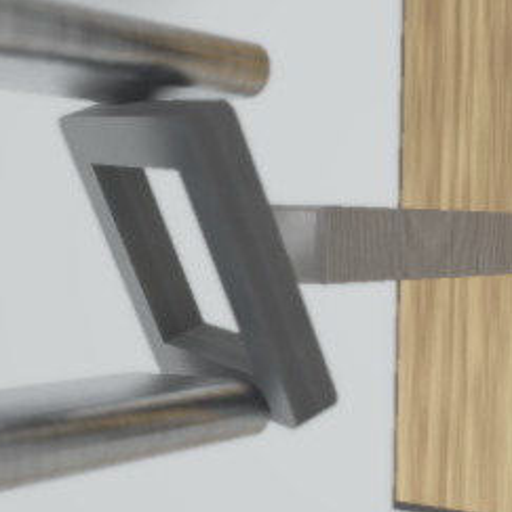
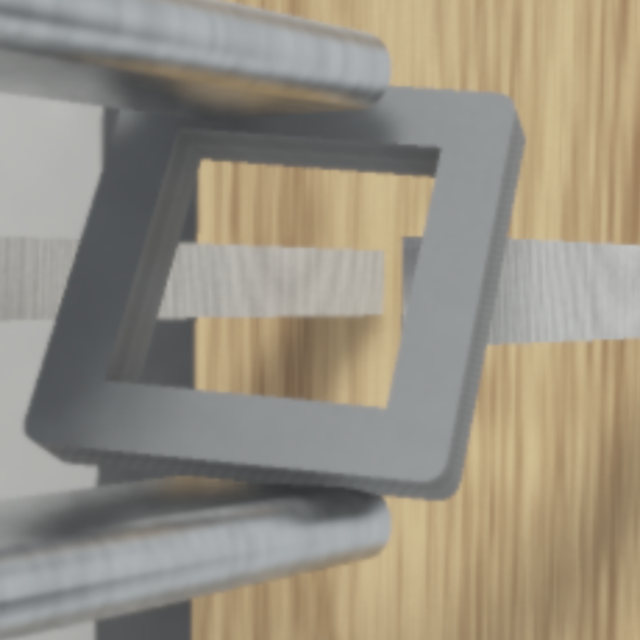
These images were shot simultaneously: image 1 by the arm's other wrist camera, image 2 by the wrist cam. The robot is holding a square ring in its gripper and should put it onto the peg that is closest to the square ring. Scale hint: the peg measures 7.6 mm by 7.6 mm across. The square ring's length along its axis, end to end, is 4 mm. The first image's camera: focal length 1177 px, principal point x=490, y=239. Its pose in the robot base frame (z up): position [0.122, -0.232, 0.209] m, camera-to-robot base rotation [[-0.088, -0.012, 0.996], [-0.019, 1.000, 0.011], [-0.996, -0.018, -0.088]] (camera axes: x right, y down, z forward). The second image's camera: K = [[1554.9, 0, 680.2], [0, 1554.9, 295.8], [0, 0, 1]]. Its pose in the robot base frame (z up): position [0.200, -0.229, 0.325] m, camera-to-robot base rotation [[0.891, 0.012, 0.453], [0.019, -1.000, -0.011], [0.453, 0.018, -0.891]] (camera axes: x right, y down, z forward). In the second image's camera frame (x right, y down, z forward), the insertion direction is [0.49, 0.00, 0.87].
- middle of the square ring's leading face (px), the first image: x=214, y=244
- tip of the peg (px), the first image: x=288, y=243
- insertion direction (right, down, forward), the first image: [0.48, 0.00, 0.88]
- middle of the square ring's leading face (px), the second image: x=298, y=289
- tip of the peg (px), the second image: x=437, y=289
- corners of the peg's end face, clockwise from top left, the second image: x=403, y=246, x=473, y=246, x=471, y=335, x=402, y=332
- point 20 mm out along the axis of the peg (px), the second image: x=228, y=288
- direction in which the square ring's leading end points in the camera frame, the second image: [0.08, 0.41, 0.91]
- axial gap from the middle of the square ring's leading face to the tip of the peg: 12.2 mm
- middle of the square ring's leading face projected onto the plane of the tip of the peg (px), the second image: x=417, y=290
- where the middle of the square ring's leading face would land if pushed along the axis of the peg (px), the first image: x=303, y=243
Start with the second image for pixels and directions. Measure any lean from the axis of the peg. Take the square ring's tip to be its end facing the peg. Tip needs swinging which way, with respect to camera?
Toward the camera.
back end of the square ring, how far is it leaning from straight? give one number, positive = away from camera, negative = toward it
-24.1°
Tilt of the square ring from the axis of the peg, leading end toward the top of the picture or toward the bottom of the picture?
down
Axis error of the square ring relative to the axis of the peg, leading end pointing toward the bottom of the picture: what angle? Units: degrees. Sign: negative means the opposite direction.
+24.1
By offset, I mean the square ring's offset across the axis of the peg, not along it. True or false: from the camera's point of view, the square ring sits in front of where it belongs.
False
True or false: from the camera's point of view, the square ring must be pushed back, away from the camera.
False
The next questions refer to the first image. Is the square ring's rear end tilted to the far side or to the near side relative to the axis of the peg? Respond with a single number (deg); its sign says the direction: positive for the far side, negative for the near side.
+24.4
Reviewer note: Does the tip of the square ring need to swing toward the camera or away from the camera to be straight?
The tip needs to swing 24.4° away from the camera.
